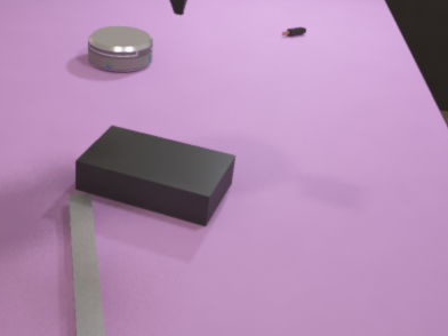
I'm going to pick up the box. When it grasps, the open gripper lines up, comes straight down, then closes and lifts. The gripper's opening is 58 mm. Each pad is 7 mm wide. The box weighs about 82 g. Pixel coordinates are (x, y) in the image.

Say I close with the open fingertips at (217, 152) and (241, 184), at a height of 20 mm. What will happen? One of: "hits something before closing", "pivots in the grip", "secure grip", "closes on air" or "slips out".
slips out
